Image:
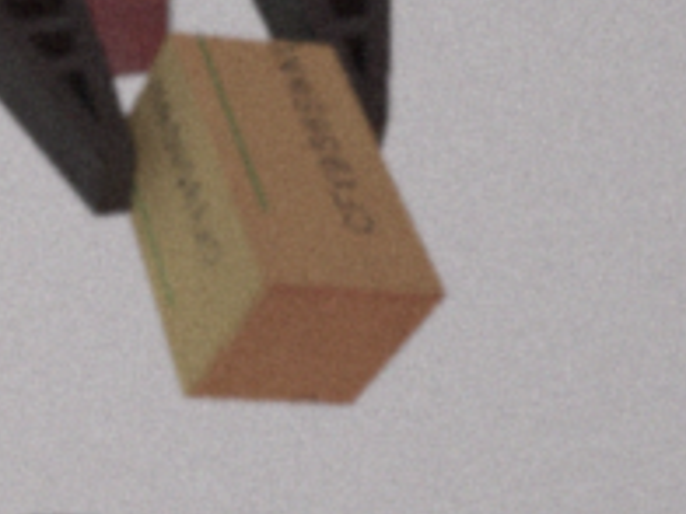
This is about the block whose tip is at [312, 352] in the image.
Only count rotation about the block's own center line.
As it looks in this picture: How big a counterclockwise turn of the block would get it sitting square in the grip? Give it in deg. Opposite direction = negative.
18
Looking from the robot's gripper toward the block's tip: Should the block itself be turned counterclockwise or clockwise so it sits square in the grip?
clockwise
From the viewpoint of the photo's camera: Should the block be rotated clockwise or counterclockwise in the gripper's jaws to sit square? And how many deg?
18° counterclockwise
